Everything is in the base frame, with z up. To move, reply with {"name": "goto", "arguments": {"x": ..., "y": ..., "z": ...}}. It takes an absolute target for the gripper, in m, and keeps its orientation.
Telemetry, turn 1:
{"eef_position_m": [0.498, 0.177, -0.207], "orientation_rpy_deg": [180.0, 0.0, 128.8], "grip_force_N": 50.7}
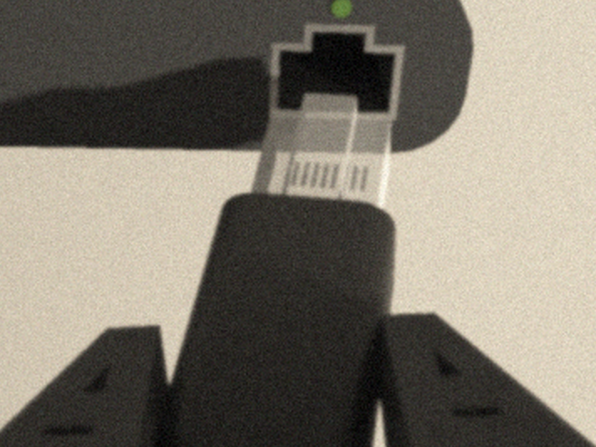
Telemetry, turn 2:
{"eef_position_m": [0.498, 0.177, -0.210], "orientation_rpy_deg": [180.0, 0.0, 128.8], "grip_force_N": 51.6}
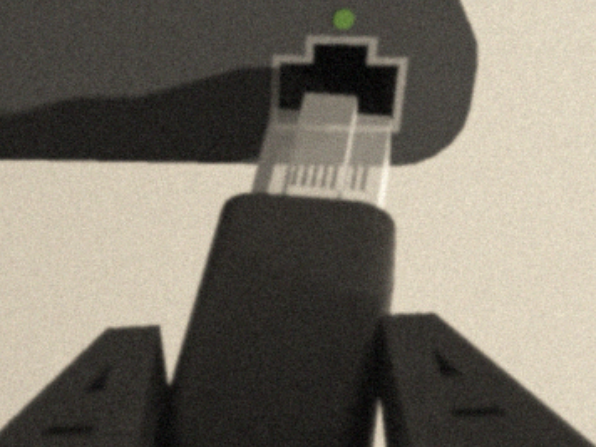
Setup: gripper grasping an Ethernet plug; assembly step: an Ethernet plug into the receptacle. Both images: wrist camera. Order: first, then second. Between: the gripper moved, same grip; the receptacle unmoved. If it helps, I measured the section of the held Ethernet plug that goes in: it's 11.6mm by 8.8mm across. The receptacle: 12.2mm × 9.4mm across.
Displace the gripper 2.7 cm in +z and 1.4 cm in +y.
{"name": "goto", "arguments": {"x": 0.498, "y": 0.191, "z": -0.183}}
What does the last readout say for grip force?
51.6 N
